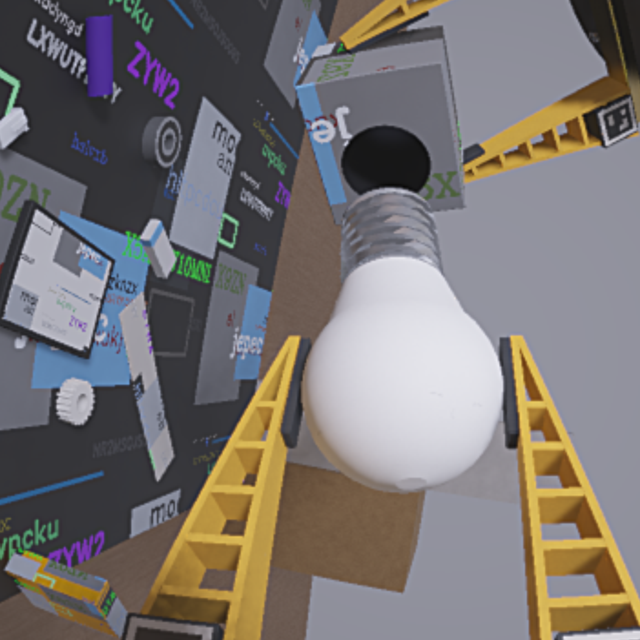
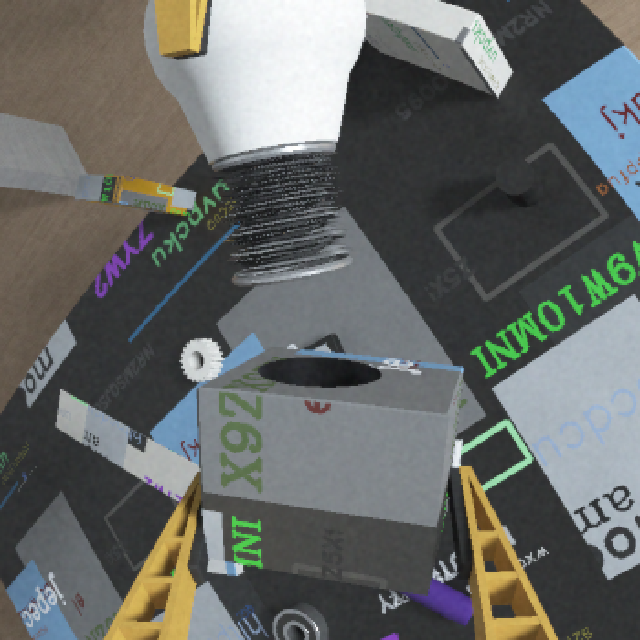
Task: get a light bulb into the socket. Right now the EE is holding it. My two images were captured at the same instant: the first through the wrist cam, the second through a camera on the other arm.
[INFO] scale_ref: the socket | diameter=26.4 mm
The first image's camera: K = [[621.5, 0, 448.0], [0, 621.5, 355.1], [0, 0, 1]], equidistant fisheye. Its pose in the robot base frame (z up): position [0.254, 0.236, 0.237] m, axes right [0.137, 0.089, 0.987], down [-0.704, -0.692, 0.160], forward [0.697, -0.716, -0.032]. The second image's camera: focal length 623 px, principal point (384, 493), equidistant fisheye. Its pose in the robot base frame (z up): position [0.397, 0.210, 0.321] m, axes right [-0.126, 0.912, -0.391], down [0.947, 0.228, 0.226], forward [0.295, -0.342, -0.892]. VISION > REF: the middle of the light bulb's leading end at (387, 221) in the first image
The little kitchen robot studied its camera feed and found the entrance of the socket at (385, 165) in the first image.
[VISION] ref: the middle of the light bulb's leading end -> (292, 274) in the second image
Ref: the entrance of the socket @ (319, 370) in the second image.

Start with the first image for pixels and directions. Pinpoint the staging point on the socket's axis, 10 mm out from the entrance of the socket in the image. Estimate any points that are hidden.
(383, 182)
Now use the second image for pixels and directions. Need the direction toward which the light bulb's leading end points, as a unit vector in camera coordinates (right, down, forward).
[0.12, 0.88, 0.47]
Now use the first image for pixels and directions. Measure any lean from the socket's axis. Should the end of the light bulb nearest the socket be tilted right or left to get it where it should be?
right
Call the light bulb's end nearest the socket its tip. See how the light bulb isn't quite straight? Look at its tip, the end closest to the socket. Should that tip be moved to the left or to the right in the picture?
Right
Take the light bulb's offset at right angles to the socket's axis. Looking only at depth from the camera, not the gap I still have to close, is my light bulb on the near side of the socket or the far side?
It's on the far side.
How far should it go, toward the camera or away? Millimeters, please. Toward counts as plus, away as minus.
+5.9 mm
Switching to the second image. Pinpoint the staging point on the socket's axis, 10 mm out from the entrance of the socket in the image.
(321, 324)
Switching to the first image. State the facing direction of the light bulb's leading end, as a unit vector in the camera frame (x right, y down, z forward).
[-0.12, -0.82, 0.56]
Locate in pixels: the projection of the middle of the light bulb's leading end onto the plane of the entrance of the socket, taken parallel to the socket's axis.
(392, 184)
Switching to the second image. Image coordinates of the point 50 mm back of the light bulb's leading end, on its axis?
(257, 41)
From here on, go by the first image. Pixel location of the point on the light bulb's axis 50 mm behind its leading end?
(401, 376)
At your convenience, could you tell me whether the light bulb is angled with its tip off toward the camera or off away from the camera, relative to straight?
Toward
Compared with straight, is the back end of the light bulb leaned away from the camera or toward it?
Away from the camera
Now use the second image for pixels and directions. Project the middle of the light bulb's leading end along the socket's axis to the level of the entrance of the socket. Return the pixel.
(289, 368)
